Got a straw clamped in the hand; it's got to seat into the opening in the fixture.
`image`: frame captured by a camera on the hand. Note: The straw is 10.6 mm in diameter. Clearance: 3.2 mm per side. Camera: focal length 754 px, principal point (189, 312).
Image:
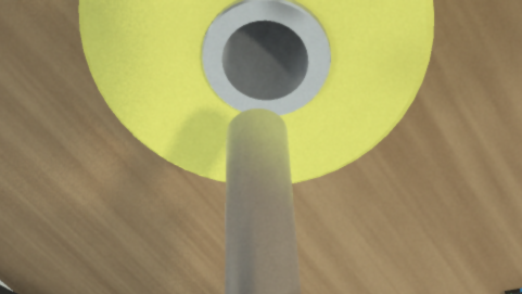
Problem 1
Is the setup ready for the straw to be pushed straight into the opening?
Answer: Not yet. Tilt the straw's rear end 8 degrees left, pivoting on its leading end. Then guide it straight in.
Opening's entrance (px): (264, 61)
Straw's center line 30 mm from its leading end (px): (261, 255)
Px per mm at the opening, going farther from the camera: 4.7
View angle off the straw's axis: 35 degrees
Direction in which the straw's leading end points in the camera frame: [0.04, -0.74, 0.67]
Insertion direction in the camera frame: [0.18, -0.73, 0.66]
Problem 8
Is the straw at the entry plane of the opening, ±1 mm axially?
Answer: No
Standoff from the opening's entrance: 26.3 mm
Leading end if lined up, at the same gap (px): (247, 139)
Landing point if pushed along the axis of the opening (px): (272, 57)
